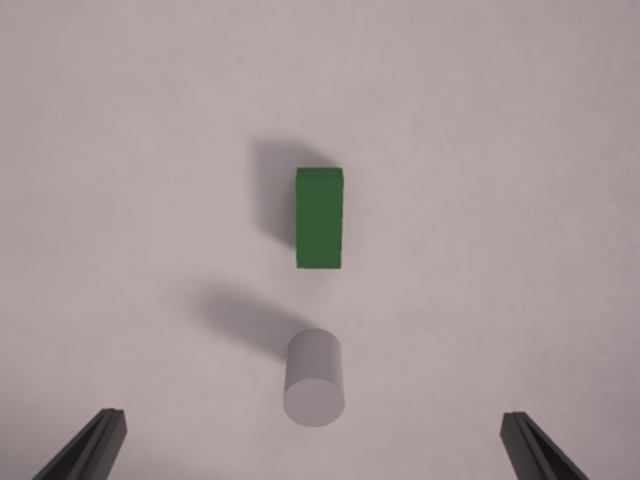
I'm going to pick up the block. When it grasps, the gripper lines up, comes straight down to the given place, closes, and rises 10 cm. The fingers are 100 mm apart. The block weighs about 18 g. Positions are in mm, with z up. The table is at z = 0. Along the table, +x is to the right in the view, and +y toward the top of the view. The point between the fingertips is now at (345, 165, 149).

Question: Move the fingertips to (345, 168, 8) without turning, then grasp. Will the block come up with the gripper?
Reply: Yes.

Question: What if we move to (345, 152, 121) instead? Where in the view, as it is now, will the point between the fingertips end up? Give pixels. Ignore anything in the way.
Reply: (315, 389)

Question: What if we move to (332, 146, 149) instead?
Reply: (268, 474)
